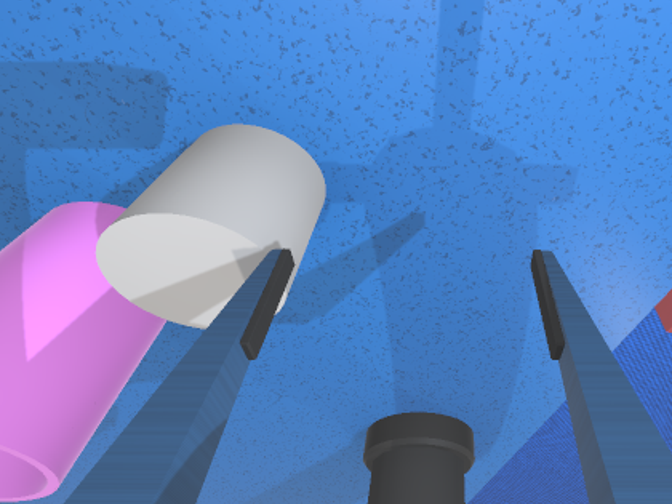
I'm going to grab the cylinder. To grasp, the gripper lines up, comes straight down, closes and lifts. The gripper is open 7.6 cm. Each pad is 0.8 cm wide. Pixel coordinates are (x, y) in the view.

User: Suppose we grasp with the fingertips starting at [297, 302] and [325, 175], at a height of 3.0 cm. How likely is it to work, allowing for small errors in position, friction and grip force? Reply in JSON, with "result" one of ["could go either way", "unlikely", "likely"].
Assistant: {"result": "unlikely"}
